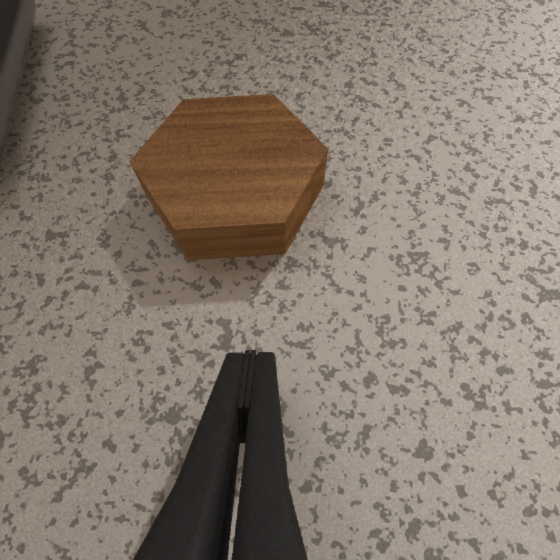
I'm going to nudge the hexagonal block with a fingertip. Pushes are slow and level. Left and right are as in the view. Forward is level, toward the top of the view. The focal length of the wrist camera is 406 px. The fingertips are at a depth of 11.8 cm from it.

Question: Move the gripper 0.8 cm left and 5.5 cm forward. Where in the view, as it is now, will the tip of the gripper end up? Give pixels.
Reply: (232, 213)

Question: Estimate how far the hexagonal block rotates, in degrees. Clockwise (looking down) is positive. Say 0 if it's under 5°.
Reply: 0
